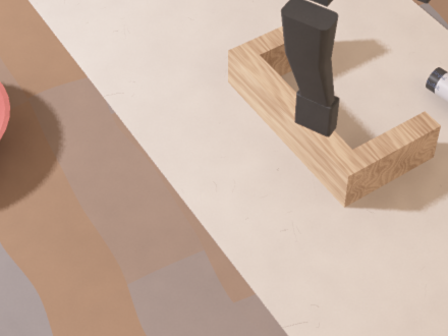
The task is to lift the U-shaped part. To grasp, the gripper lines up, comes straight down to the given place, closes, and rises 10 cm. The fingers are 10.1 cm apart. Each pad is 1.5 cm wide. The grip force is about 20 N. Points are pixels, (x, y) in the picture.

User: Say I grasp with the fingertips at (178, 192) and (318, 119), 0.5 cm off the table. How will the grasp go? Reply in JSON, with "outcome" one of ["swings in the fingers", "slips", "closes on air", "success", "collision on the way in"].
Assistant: {"outcome": "success"}
